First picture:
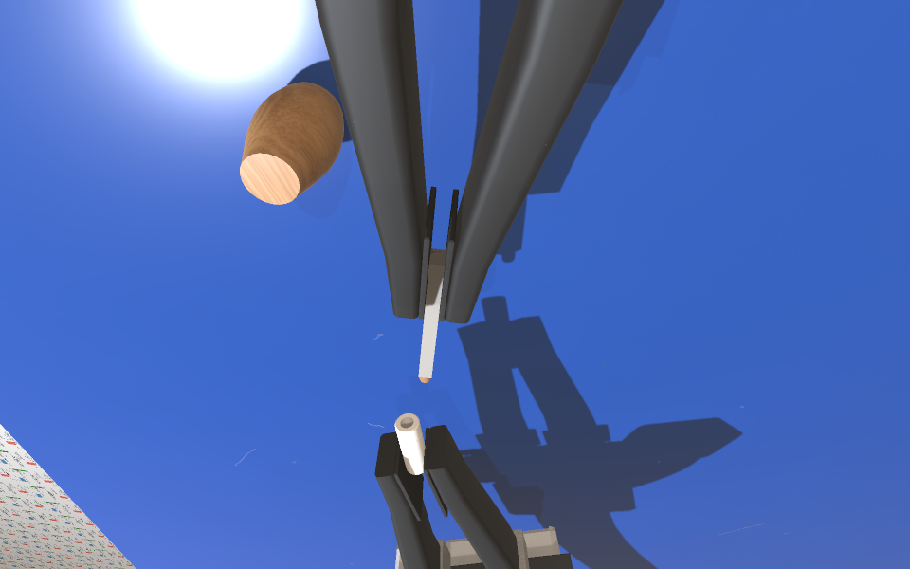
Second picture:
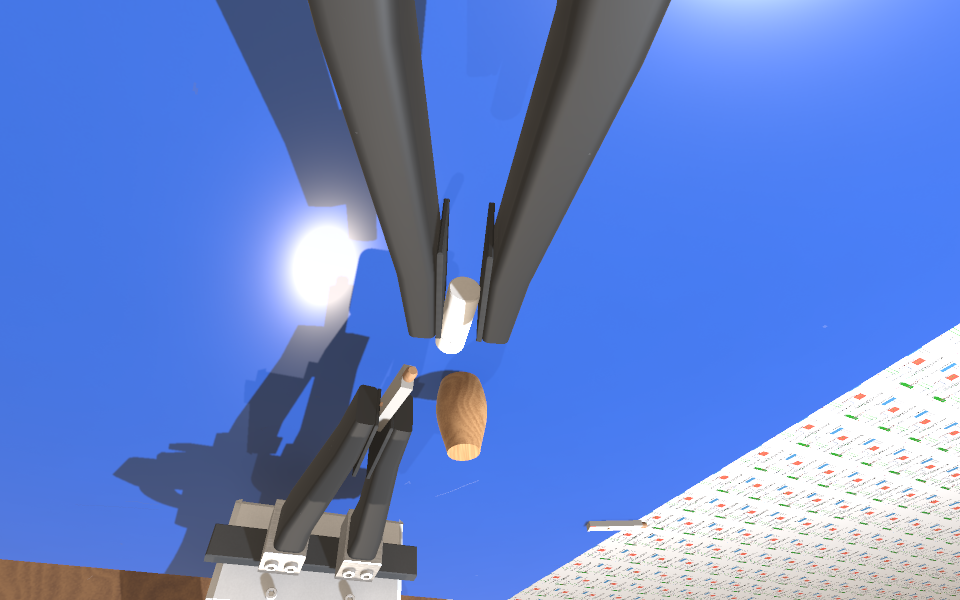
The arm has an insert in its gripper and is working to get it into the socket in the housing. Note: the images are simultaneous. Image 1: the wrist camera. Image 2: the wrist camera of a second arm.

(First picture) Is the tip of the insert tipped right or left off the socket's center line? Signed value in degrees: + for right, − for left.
-12.4

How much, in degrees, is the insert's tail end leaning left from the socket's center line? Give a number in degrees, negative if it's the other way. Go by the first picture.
-12.4
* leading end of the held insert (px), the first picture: [424, 379]
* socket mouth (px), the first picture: [406, 422]
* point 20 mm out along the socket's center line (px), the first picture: [396, 380]
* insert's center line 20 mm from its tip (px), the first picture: [430, 329]
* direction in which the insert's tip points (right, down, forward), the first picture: [-0.11, 0.83, 0.54]
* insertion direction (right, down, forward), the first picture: [0.10, 0.81, 0.58]
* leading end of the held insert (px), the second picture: [412, 370]
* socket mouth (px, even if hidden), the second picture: [449, 342]
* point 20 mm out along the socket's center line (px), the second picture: [439, 377]
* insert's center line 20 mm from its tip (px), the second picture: [394, 395]
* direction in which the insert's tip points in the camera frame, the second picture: [0.40, -0.53, -0.75]
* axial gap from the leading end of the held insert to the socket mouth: 19 mm
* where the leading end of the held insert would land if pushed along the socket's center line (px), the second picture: [419, 335]
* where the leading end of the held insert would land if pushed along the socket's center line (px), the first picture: [432, 419]
